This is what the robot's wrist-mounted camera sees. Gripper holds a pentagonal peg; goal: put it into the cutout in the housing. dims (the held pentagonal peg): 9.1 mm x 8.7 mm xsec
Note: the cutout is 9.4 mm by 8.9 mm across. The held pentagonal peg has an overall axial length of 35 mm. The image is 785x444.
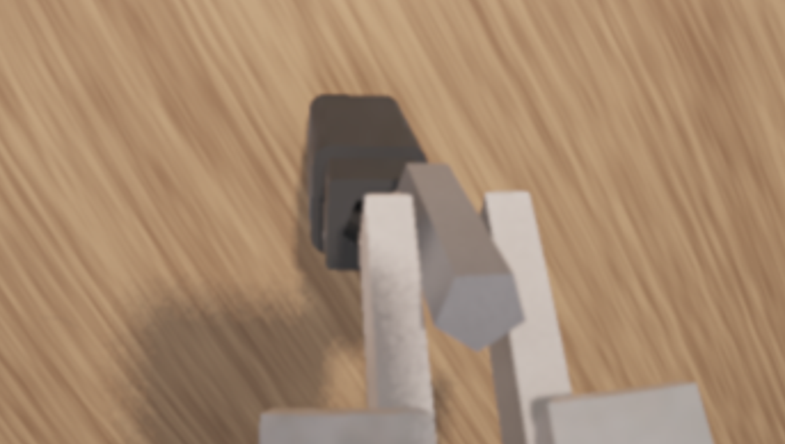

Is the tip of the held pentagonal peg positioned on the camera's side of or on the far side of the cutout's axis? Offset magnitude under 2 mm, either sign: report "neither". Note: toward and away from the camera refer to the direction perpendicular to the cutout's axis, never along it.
camera's side

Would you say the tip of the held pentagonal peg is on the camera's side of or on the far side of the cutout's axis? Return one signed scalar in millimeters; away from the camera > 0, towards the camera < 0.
-6

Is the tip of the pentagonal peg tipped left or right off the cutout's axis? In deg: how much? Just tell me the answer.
0 deg

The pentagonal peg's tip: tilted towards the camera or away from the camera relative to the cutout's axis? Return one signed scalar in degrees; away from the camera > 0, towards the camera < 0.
-1

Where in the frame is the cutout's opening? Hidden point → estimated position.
(375, 226)

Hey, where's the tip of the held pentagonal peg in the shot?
(426, 190)

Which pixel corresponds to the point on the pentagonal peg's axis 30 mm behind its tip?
(471, 287)

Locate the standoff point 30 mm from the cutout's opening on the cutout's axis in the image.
(399, 322)

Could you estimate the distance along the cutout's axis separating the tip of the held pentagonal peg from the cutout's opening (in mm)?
7 mm

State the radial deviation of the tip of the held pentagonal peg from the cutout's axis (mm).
10 mm
